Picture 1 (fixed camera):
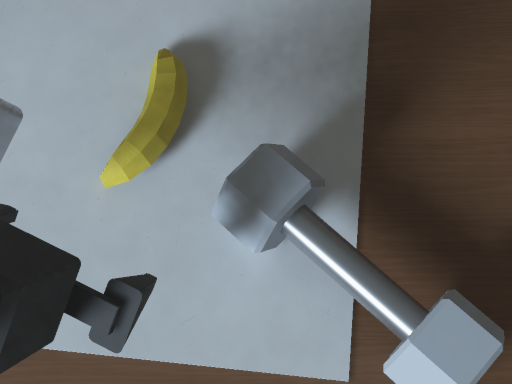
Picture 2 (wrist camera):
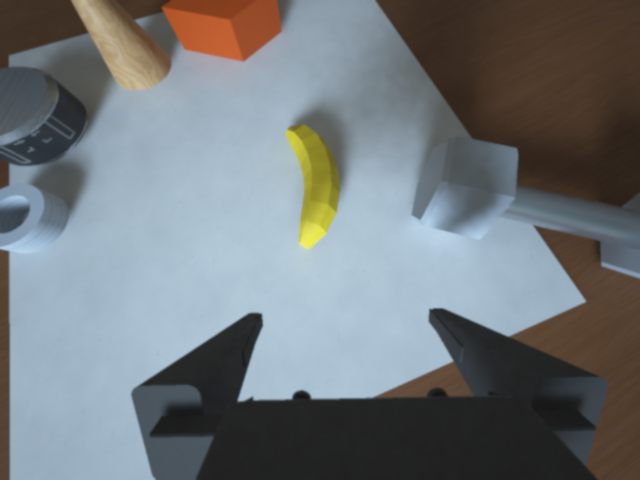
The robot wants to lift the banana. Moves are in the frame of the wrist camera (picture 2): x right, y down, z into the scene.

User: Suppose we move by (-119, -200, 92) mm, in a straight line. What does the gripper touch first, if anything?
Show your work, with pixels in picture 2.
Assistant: Path of the gripper's tip: (345, 316) to (206, 69)
Height above the table: 48 mm to 21 mm
Nothing is in the way.
Answer: Nothing
